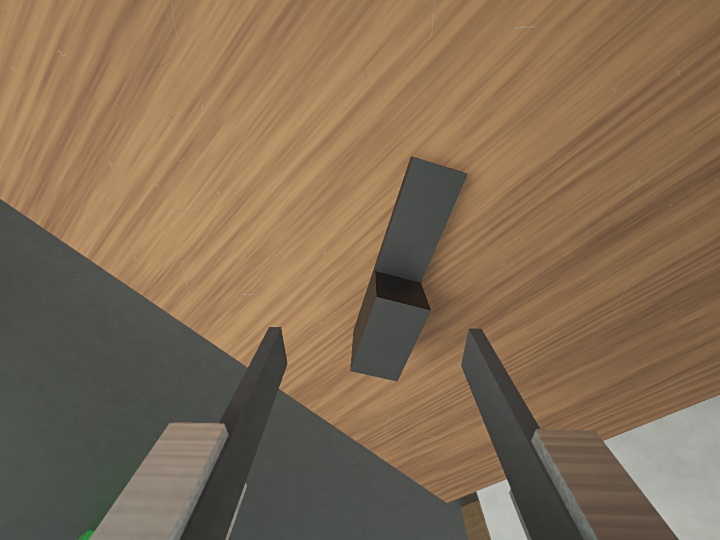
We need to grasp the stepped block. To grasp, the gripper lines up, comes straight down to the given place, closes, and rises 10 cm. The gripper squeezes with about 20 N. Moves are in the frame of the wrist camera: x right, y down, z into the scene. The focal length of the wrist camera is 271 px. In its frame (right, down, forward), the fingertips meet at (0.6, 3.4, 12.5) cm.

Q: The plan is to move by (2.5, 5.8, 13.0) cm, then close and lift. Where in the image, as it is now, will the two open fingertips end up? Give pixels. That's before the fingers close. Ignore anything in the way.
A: (349, 367) and (437, 368)

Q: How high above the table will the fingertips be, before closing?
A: 3.0 cm

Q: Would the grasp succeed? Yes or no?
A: No

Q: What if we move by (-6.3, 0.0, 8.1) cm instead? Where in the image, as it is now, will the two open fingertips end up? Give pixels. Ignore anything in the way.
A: (231, 315) and (339, 315)

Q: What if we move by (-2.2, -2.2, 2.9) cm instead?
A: (260, 292) and (404, 293)

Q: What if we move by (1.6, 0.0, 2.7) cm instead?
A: (327, 331) and (474, 332)

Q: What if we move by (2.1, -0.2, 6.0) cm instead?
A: (340, 316) and (460, 317)

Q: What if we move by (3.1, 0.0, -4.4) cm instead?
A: (347, 384) and (626, 387)

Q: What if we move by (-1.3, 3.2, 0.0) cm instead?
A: (257, 412) and (435, 415)

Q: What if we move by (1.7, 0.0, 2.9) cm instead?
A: (329, 330) and (473, 331)

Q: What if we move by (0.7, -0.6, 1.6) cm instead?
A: (307, 324) and (465, 325)
